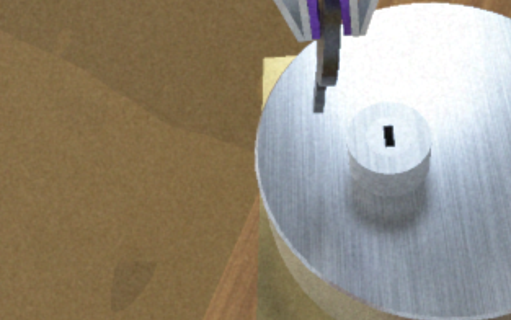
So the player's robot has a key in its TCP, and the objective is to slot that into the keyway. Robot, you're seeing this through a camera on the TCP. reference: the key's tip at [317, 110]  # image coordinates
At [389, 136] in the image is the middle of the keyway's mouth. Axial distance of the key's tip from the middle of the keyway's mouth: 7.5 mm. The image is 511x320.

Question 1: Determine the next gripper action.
Tilt the key's back end 8° to the left and 5° away from the viewer, pivoting on its tip. Shift the key 19 mm to the right and 5 mm toward the viewer. Then slide it straight in.
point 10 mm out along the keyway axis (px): [388, 115]
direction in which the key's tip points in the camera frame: [-0.09, 0.59, 0.80]
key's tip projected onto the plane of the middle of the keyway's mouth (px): [319, 125]
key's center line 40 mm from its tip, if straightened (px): [303, 12]
